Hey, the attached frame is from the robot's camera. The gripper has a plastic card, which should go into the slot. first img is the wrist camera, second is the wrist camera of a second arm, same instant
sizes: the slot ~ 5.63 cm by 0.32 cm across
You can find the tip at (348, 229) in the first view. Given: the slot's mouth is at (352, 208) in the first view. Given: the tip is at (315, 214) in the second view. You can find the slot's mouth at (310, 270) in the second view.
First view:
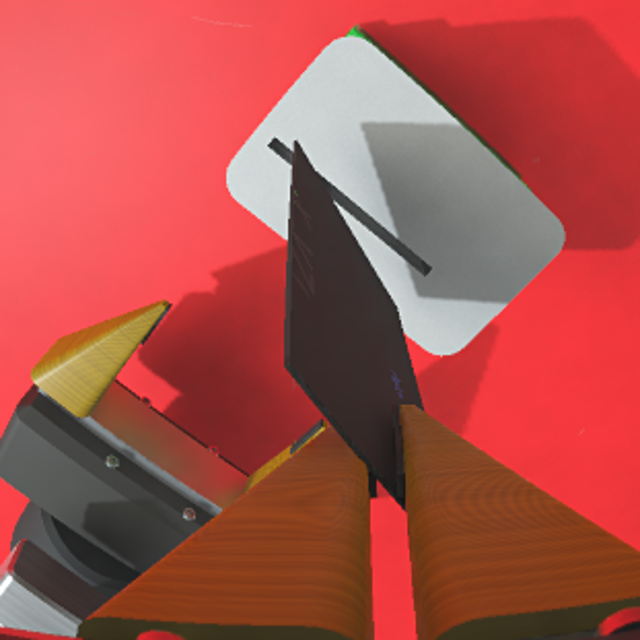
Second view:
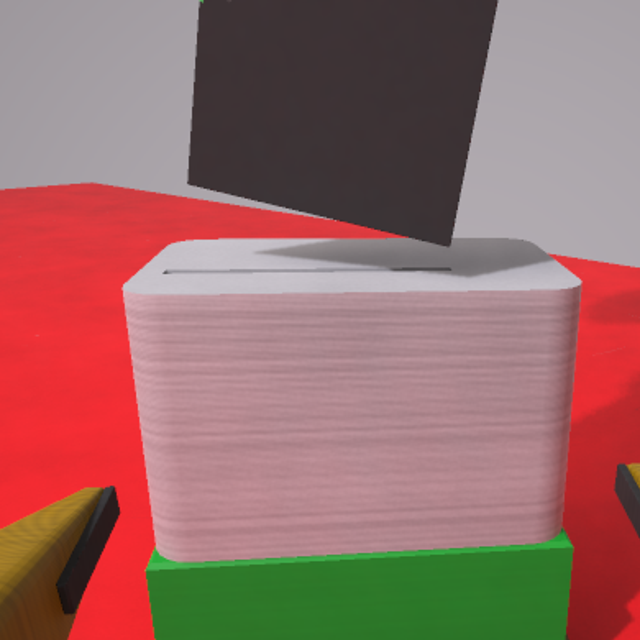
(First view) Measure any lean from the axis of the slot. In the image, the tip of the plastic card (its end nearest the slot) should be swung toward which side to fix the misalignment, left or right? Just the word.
right

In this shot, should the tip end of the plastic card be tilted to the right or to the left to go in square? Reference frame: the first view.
It should be tilted to the right.

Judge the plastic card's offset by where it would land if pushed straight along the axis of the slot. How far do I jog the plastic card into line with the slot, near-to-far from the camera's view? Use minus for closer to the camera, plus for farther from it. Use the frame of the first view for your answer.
-2.6 mm

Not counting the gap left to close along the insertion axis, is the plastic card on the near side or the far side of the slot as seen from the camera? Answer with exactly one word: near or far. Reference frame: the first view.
far

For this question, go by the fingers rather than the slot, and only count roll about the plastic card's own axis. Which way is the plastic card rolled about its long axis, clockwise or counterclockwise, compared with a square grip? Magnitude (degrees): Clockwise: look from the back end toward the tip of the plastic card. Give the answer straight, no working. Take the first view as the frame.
Counterclockwise, 26 degrees

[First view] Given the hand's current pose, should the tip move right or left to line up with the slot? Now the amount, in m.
Right, 0.0001 m

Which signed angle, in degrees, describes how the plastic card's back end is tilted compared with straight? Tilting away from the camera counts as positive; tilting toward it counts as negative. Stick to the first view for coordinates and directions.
+7°

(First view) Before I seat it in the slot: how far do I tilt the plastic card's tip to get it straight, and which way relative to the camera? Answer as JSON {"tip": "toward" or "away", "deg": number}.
{"tip": "away", "deg": 7}

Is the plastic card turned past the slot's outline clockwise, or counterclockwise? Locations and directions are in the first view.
clockwise

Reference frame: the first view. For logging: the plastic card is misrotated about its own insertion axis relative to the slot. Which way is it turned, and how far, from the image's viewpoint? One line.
clockwise 21 degrees
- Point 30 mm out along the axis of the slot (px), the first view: (347, 243)
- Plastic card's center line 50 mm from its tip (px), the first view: (367, 345)
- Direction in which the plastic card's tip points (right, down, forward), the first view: [-0.19, -0.56, 0.81]
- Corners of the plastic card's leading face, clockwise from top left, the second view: (193, 186), (196, 185), (443, 245), (442, 245)
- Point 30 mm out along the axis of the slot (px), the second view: (304, 110)
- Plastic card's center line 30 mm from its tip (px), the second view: (336, 47)
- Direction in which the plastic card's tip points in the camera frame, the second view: [-0.19, 0.91, 0.36]
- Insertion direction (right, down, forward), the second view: [-0.02, 0.94, 0.35]
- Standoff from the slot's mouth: 0.0113 m
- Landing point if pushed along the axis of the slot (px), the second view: (317, 272)
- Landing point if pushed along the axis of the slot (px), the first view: (350, 217)

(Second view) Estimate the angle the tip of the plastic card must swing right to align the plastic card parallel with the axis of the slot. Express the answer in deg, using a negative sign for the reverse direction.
9

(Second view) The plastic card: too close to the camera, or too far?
Too close

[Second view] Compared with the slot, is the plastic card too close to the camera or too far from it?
Too close
